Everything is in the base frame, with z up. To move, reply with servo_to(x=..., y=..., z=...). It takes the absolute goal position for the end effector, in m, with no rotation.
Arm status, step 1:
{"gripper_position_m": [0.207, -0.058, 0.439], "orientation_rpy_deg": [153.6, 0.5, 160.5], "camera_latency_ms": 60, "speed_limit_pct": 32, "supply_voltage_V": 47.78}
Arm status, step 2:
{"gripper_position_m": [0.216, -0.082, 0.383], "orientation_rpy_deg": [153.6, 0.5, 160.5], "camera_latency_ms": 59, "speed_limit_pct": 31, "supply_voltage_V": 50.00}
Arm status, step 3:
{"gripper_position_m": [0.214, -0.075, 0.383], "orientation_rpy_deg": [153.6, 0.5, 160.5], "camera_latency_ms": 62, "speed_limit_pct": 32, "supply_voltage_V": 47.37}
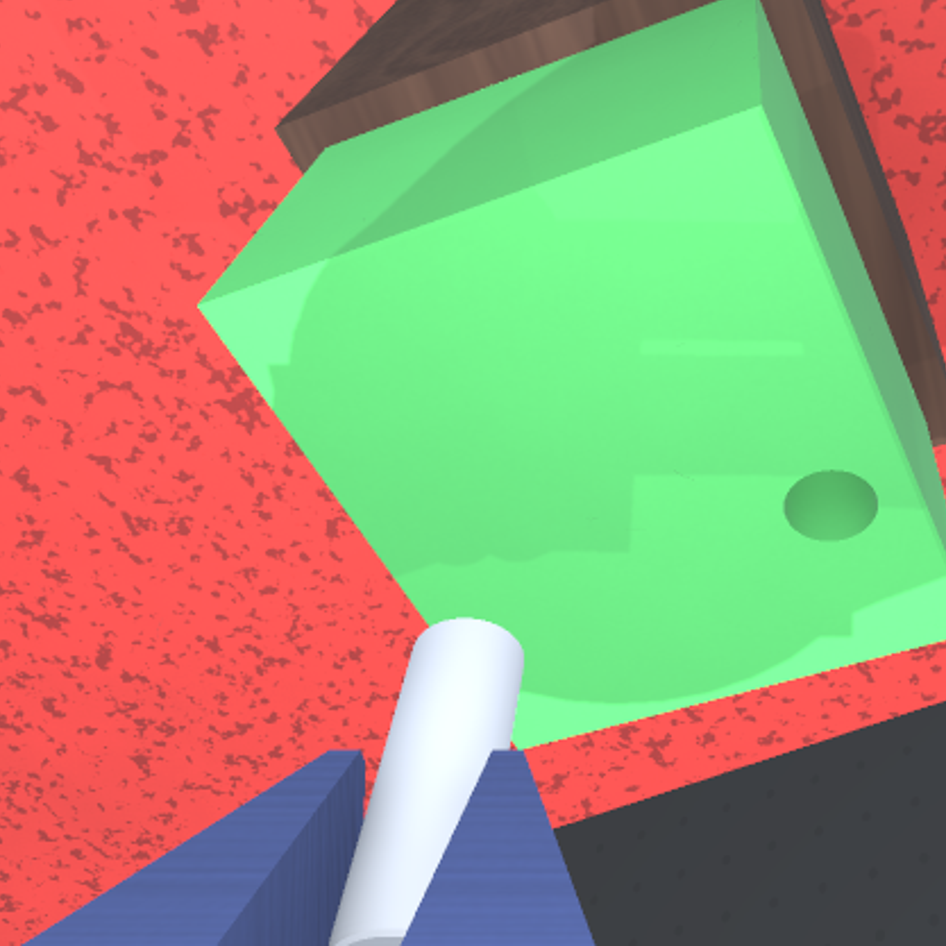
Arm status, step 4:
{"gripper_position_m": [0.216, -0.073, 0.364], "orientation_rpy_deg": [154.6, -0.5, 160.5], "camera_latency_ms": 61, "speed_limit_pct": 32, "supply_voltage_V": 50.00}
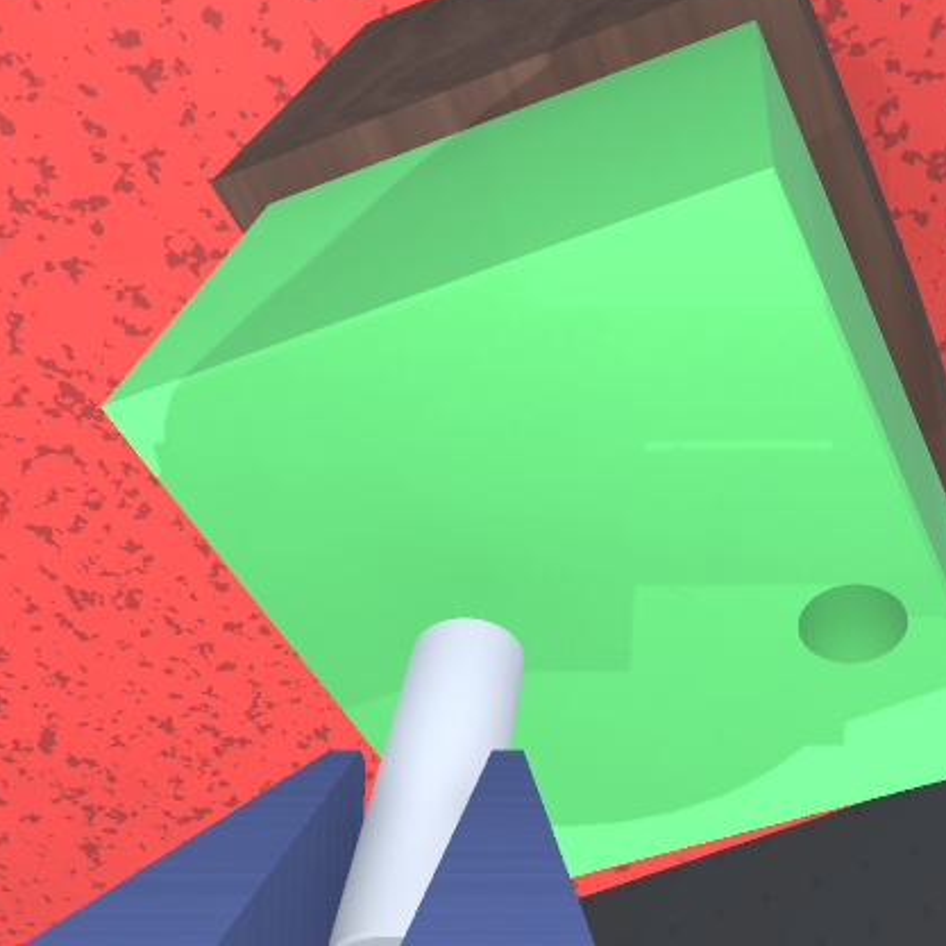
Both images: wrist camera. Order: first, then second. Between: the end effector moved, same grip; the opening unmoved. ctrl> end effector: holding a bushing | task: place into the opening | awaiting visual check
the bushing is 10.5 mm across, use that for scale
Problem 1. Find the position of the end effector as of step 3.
[0.214, -0.075, 0.383]
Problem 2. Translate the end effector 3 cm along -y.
servo_to(x=0.216, y=-0.103, z=0.364)
